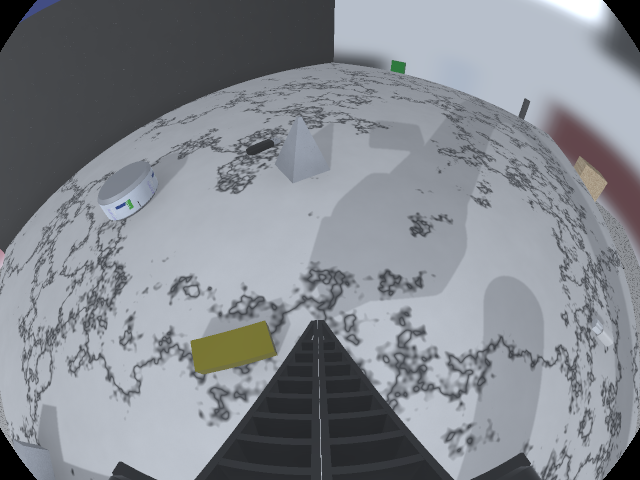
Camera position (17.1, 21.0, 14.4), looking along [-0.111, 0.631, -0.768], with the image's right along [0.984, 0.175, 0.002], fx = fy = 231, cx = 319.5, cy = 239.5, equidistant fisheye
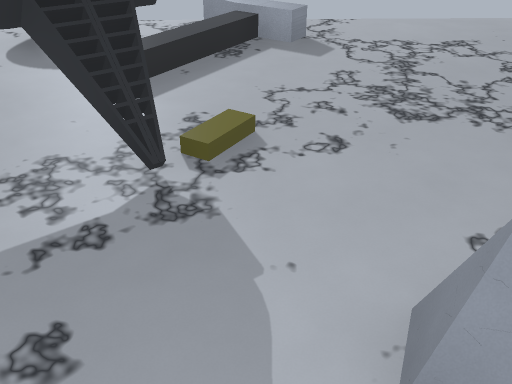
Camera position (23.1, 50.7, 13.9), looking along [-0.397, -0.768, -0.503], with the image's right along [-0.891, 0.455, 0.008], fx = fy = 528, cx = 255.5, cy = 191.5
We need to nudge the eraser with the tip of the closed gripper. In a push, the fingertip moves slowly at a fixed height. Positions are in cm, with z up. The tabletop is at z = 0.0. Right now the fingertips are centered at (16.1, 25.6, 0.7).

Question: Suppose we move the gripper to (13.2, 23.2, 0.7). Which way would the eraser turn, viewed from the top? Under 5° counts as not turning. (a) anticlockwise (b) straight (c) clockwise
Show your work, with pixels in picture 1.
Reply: The push goes from (317, 325) to (261, 352).
In picture 1, it goes mostly left.
The center of mass is at (232, 349).
The push's line passes below the center of mass.
Pushing left, below the center of mass, turns it clockwise.
Answer: c
